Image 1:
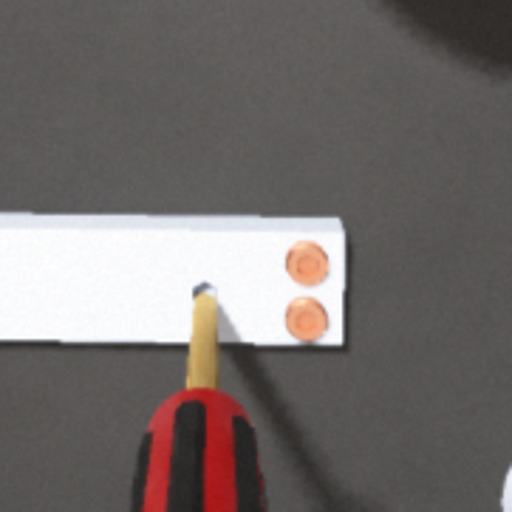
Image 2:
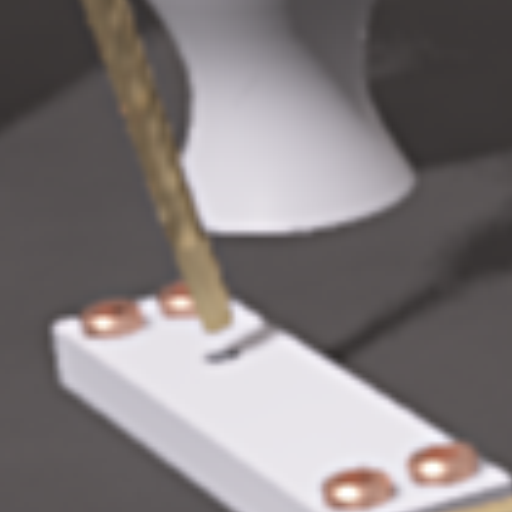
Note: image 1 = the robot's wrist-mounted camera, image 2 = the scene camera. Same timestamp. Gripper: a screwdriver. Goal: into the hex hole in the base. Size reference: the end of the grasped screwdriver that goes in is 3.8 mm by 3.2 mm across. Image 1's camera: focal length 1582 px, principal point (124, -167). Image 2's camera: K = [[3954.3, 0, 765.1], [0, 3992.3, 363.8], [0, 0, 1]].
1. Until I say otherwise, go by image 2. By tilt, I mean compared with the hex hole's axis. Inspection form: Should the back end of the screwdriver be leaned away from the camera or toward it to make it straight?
The back end should be leaned 6° away from the camera.
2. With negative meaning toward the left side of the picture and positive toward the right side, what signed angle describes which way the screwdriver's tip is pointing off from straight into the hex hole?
+11°
